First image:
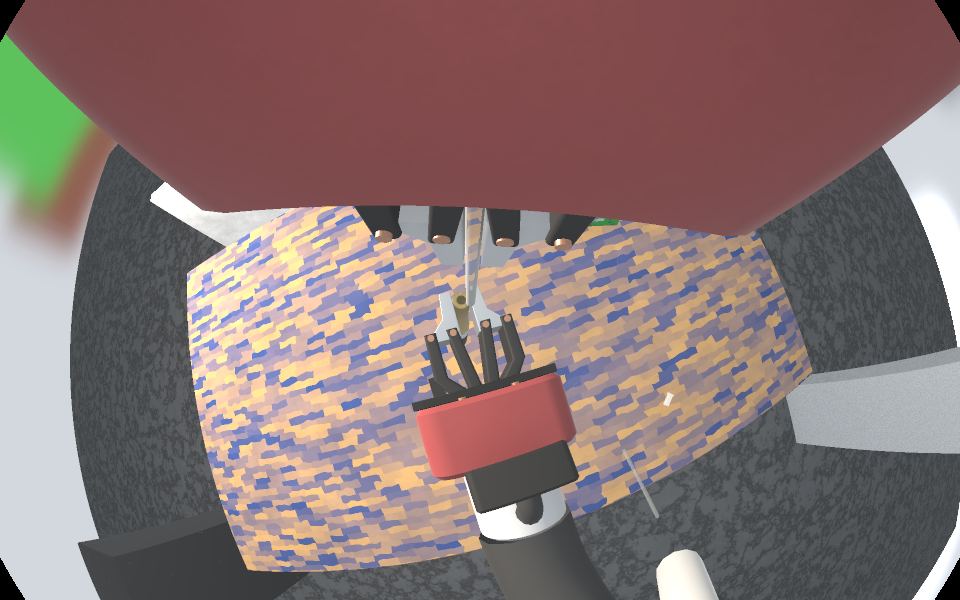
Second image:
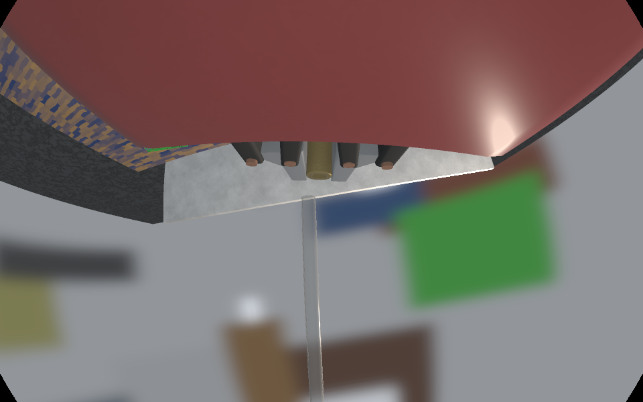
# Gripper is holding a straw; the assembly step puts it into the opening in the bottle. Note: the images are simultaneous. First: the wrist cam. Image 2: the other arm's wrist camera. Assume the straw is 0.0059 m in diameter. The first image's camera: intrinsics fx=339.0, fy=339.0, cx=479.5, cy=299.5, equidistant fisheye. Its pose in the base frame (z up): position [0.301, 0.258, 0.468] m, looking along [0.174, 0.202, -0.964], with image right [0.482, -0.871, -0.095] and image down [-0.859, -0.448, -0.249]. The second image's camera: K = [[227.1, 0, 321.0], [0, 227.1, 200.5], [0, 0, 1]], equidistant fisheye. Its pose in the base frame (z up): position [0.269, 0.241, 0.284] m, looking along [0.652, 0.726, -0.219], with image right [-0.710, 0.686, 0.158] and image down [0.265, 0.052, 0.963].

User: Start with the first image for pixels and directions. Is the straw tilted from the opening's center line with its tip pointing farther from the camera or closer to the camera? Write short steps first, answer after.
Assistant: If it were straight, the straw would be seen about 18° from end-on
It's seen about 13° from end-on
Its rear end leans 18 - 13 = 5° closer to the camera, so its tip points farther from the camera
=> Farther
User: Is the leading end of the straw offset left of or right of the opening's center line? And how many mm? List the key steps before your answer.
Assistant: Tip at (470, 301), opening at (461, 300)
Gap along the axis ≈ 11.4 mm
Pushed straight in, it lands at (469, 307)
Its miss has a component of 9.2 px right
Scale that way ≈ 1.49 px/mm
Offset = 9.2 / 1.49 = 6.2 mm
=> Right, 6.2 mm
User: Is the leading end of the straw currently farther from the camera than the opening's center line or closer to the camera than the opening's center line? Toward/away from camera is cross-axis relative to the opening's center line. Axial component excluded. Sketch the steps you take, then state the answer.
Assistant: The first image: tip at (470, 301), opening at (461, 300)
The second image: tip at (308, 197), opening at (319, 176)
Let g be the gap along the axis, d the offset away from the first image's camera, and s the offset to the right in the first image
s ≈ 6.2 mm
In the first image it looks -0.8 mm out along the axis: 0.32 g + 0.95 d - 0.04 s = -0.8
In the second image it looks 8.9 mm out along the axis: 0.95 g + 0.29 d - 0.11 s = 8.9
Solving: g = 11.4 mm, d = -4.4 mm
=> Closer
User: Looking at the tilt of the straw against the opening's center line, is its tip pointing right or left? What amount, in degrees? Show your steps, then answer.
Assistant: Tip at (470, 301)
50 mm back along its center line: (471, 279)
If it were straight, that would be at (475, 270)
The difference has a component of 2.8 px left
At about 2.02 px/mm, that's 2.8 / 2.02 = 1.4 mm
Its rear end leans asin(1.4 / 50) = 2° that way, so its tip points right
=> Right, 2°
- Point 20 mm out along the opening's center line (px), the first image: (461, 289)
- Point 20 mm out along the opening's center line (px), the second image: (317, 219)
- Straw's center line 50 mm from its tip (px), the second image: (312, 318)
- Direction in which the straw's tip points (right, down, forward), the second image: [-0.04, -0.96, 0.28]
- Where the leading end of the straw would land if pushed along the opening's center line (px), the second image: (309, 171)
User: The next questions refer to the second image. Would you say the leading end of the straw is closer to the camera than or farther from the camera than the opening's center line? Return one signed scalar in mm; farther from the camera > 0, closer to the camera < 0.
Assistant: -6.2
